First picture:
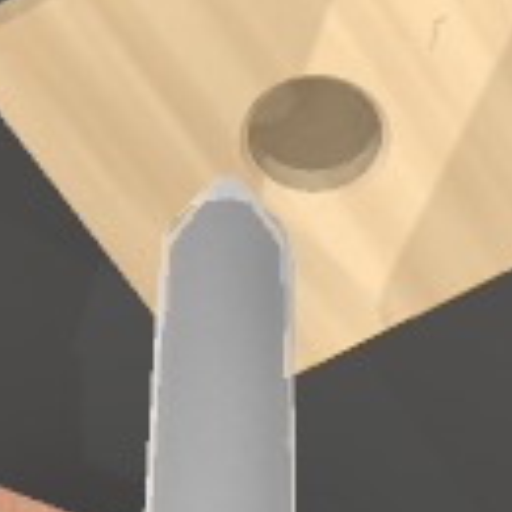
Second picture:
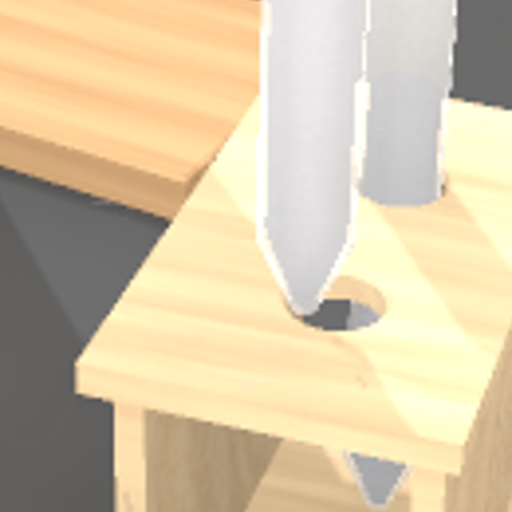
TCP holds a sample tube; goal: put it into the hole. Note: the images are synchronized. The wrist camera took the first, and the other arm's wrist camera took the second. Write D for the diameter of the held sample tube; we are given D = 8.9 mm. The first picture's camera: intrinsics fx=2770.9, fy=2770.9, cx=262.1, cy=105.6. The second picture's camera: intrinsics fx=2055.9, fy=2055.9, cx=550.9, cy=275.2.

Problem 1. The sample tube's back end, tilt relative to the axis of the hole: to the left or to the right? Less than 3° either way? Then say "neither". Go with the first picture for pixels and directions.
neither
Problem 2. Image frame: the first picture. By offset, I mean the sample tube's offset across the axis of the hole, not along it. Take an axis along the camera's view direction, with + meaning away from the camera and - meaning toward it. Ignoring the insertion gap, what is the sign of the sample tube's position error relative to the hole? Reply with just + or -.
+
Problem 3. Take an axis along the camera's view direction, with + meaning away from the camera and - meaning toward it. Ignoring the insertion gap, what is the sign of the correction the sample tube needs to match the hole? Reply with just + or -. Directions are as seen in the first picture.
-
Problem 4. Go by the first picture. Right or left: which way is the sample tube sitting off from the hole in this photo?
left
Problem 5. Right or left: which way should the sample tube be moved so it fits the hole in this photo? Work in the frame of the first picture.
right
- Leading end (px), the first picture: (227, 187)
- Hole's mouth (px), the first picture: (315, 140)
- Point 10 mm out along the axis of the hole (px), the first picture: (319, 219)
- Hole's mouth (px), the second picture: (337, 298)
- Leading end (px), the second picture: (304, 308)
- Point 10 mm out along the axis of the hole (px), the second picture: (341, 210)
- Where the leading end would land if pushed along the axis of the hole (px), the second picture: (303, 332)
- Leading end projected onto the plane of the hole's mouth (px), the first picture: (227, 165)
